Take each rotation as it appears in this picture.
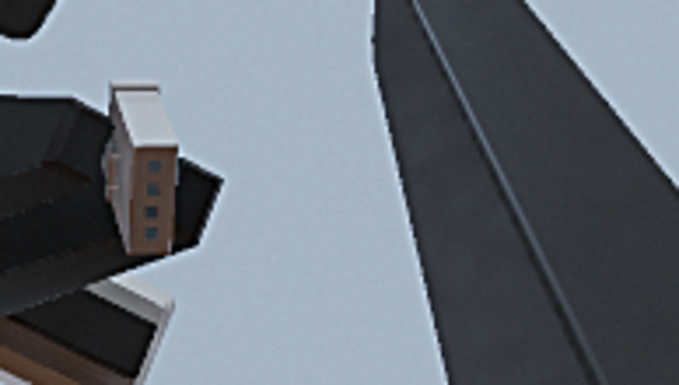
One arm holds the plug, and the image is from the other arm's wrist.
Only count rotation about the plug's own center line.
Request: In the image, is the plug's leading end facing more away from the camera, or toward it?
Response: Toward

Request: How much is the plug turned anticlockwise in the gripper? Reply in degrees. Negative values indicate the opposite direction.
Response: 31
